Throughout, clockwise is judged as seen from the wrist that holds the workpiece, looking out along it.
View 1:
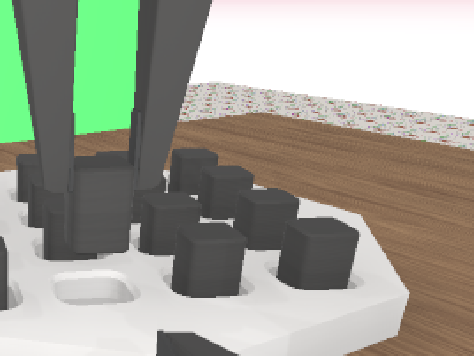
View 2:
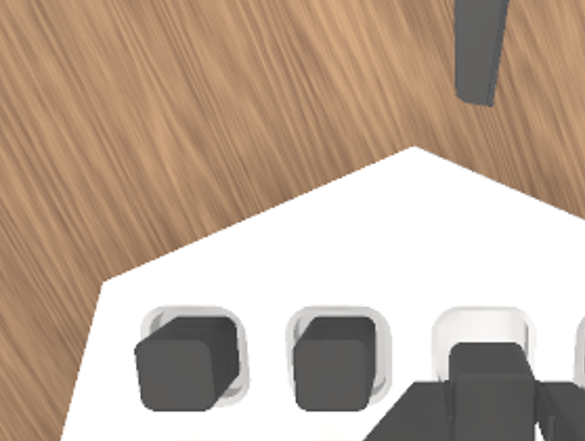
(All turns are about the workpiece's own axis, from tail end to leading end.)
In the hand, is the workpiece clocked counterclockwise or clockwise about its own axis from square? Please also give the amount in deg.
0°
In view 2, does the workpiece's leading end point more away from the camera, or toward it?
Away
